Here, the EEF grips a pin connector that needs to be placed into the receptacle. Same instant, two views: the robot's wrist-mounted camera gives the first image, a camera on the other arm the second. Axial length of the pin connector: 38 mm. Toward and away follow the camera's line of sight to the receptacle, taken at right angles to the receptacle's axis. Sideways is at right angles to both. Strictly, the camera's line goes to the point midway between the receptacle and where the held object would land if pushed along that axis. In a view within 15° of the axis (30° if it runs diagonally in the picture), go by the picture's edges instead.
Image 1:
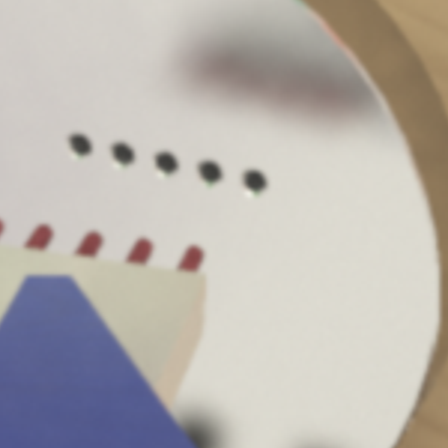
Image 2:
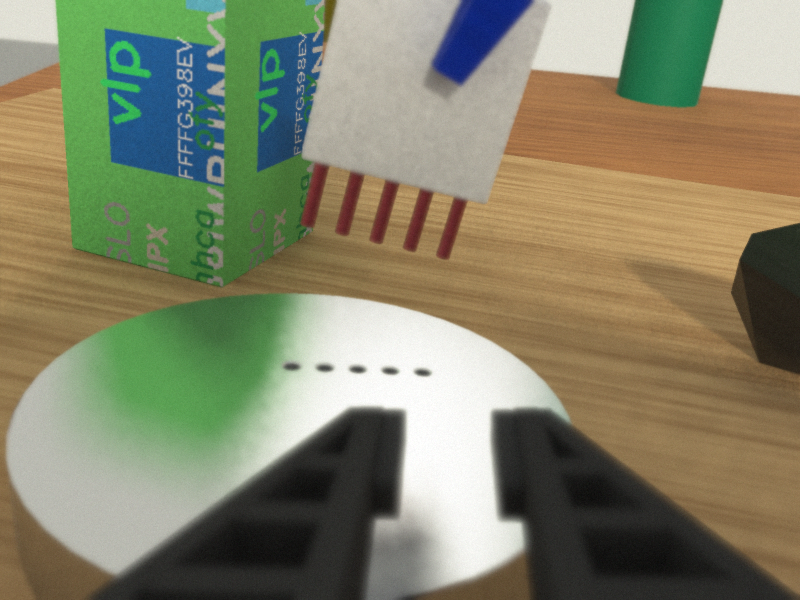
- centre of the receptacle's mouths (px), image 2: [357, 368]
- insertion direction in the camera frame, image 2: [-0.09, 0.91, 0.41]
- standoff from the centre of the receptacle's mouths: 21.3 mm
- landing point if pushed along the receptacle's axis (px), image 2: [364, 368]
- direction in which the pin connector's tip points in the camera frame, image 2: [-0.27, 0.88, 0.38]
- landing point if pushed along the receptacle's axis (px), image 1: [174, 165]

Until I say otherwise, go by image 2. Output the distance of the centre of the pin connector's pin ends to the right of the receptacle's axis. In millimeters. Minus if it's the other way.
1.1

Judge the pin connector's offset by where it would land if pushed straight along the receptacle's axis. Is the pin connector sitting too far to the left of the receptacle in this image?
No
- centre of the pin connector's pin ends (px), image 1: [93, 239]
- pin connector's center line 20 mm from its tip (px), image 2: [413, 107]
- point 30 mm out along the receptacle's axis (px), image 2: [373, 182]

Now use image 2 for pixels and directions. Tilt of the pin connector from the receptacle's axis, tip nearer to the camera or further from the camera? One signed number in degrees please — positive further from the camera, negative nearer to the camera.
-0.9

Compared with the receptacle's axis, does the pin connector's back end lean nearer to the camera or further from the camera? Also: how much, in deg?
0.9° further
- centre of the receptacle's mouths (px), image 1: [165, 164]
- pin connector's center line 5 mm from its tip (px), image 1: [81, 260]
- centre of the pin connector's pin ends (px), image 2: [375, 241]
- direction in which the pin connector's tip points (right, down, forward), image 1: [0.24, -0.27, 0.93]

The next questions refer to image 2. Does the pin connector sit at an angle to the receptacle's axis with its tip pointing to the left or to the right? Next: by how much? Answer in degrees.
10.1° left

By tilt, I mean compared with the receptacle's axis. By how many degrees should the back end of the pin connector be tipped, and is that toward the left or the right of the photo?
10.1°, toward the left.
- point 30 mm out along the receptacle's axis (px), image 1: [46, 272]

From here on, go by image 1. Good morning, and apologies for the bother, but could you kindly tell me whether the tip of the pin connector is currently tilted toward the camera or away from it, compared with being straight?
Away
